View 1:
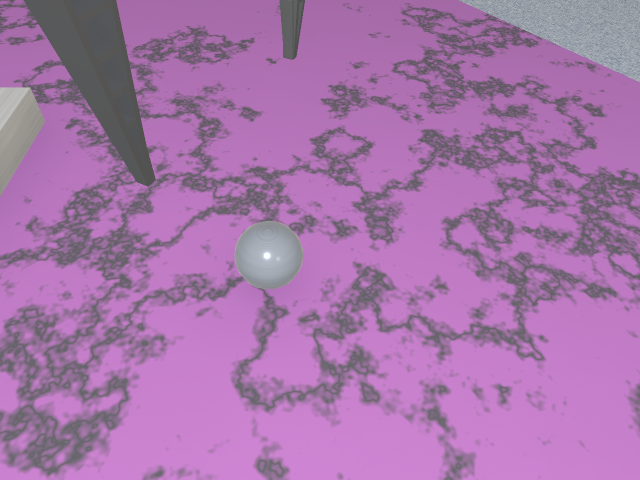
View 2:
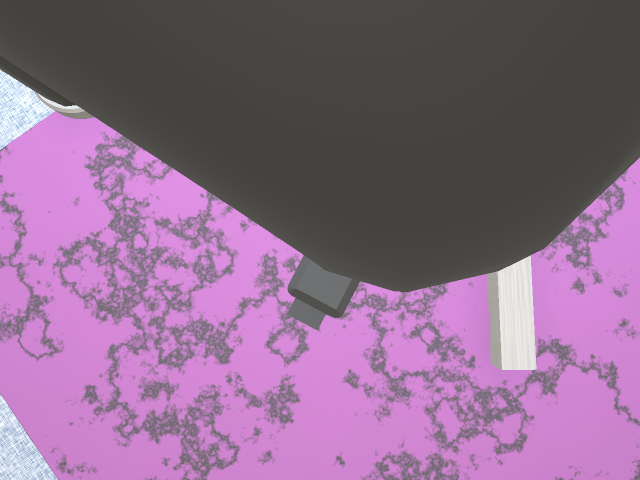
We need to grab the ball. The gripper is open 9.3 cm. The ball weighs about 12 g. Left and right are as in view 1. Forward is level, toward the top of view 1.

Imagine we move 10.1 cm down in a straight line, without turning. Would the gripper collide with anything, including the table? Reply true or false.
true
